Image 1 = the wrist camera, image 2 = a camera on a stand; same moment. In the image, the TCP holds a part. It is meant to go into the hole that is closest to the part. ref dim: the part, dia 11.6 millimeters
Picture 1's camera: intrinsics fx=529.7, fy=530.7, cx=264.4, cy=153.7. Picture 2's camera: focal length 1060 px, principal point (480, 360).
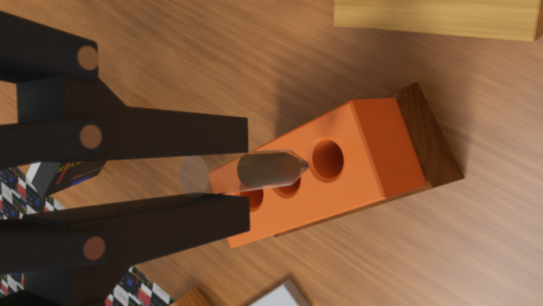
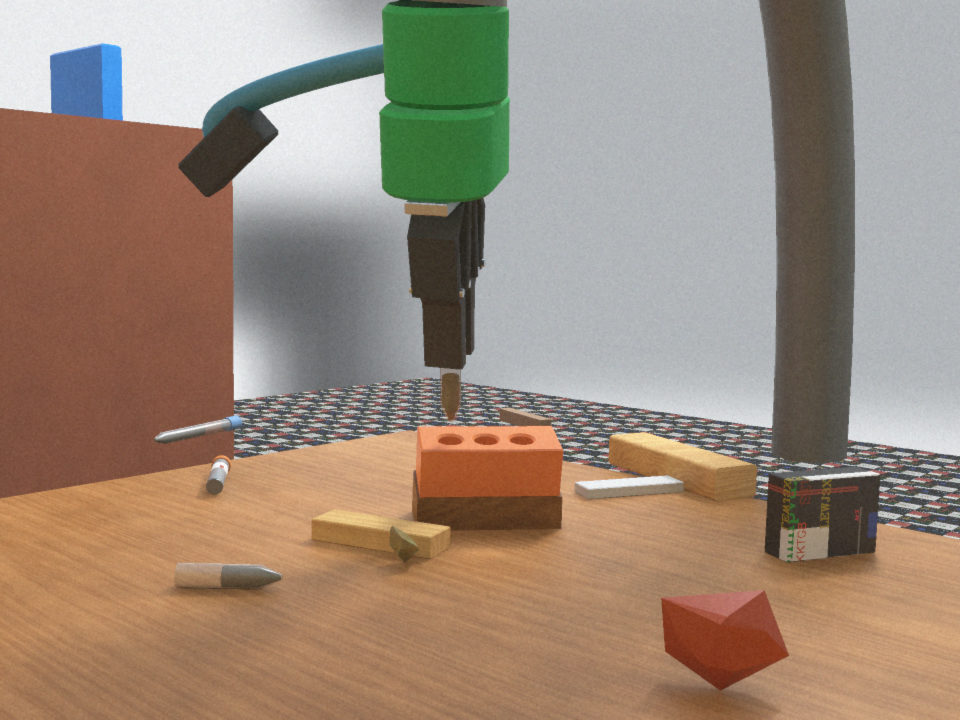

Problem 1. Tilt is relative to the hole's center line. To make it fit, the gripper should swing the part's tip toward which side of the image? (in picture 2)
Left

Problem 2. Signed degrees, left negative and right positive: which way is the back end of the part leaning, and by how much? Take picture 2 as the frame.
-3°

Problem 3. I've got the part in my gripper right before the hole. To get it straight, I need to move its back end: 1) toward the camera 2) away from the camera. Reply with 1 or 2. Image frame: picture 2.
2

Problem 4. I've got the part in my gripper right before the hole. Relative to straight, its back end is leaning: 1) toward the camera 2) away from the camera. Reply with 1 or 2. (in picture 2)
1
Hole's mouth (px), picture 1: (325, 159)
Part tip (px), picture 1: (305, 165)
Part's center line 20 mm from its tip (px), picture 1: (266, 169)
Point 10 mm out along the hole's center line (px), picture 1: (307, 162)
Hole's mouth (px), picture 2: (450, 439)
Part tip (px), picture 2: (451, 421)
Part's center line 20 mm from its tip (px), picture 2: (450, 389)
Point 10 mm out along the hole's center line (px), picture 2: (450, 423)
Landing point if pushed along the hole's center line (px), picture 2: (450, 438)
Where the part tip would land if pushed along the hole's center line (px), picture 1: (325, 161)

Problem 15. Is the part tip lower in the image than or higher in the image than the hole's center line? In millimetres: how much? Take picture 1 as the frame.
0.8 mm lower

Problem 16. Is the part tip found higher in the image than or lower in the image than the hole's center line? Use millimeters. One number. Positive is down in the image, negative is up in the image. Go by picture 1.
0.8
